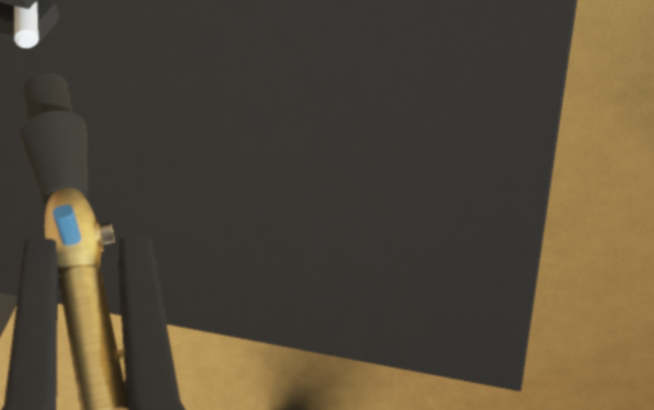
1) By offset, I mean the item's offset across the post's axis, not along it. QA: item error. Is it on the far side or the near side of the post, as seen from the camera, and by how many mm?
Far side, 3 mm
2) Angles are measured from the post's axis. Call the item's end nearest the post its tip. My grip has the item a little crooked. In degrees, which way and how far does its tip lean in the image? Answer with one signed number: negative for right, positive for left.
6°
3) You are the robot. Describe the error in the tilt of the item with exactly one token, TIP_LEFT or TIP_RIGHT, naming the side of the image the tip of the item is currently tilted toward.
TIP_LEFT
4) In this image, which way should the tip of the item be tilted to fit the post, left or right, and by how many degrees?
Right, 6 degrees
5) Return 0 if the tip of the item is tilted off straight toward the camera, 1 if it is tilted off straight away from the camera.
0
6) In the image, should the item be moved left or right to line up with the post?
Left
